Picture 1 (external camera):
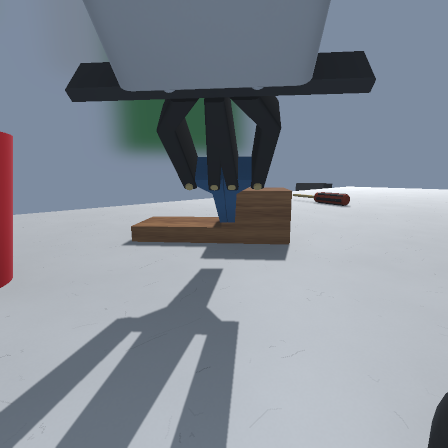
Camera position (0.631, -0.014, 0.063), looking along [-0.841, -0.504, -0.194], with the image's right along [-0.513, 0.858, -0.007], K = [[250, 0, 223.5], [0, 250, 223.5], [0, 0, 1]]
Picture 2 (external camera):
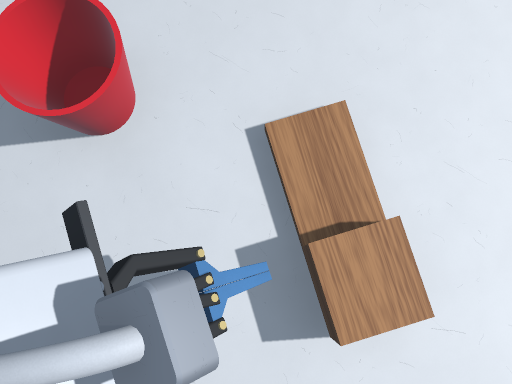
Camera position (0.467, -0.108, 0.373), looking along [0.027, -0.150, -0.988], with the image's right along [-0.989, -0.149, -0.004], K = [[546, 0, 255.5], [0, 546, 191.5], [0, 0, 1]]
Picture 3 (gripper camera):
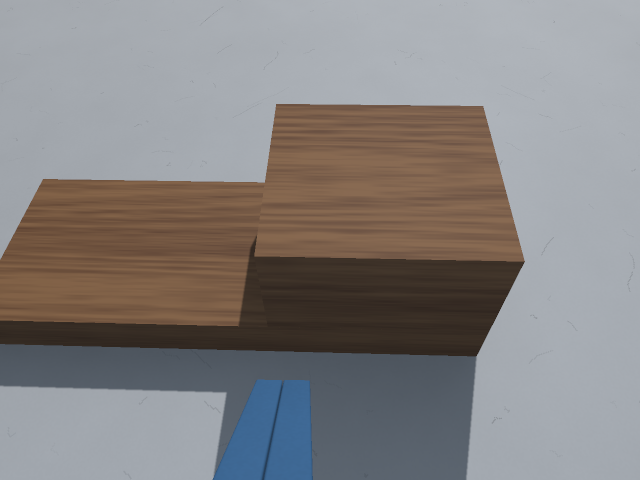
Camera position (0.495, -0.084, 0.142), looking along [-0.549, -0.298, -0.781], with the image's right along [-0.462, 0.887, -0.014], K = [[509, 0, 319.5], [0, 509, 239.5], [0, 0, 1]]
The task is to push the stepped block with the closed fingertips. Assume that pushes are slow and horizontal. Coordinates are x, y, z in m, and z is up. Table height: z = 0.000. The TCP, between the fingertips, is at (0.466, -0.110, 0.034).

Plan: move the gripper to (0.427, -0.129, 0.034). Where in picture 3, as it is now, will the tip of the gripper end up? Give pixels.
(293, 258)

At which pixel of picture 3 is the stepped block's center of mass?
(302, 239)

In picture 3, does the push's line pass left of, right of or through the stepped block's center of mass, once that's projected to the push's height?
Through it

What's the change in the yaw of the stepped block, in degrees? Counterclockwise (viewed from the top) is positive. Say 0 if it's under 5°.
0

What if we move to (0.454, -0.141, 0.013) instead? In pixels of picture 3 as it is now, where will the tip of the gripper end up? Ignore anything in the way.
(212, 358)
